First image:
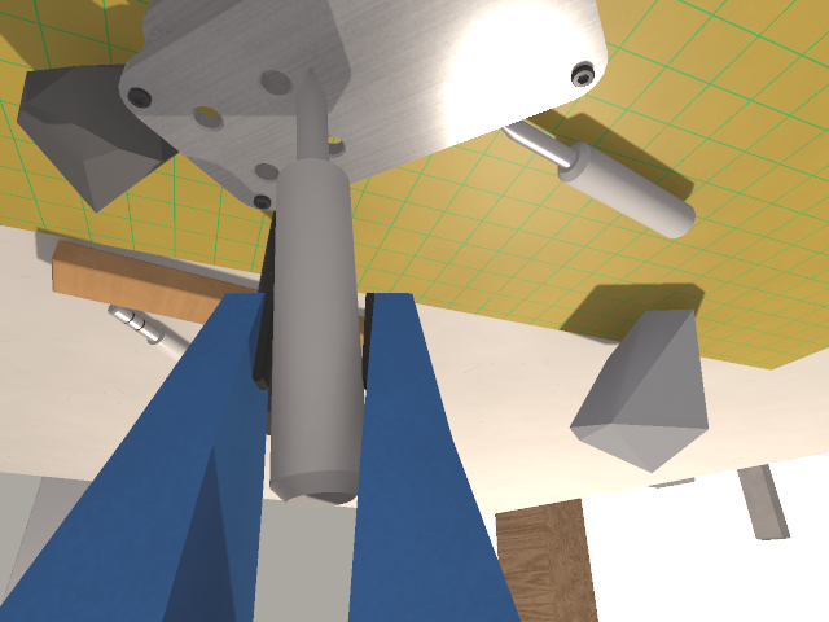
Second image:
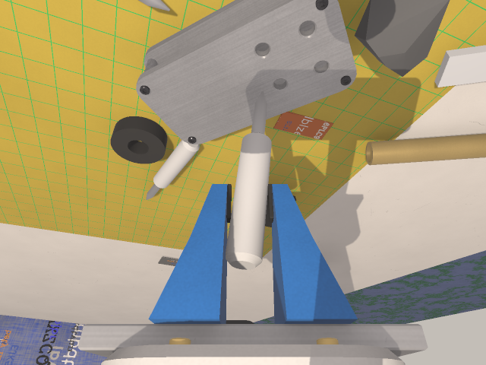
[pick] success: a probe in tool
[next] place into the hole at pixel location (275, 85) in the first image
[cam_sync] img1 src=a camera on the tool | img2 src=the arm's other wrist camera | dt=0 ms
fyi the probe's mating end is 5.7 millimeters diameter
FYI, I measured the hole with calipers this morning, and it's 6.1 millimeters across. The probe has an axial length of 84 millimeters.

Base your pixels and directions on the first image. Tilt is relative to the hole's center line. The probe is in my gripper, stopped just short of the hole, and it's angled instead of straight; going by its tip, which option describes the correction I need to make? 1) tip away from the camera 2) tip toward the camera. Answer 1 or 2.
2
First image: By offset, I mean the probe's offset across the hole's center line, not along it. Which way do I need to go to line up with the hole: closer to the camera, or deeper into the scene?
Deeper into the scene.
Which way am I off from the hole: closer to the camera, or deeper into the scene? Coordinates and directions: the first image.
Closer to the camera.
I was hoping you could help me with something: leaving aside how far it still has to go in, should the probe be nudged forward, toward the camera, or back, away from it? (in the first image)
back
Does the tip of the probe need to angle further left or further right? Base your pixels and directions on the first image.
Further right
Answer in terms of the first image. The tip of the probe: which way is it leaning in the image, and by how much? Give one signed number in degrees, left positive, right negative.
5°
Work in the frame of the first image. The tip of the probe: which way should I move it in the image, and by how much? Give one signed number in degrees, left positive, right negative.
-5°
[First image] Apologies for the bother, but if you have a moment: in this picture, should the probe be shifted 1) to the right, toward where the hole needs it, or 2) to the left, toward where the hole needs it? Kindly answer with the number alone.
2
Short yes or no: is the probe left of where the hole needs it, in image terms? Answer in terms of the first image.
No
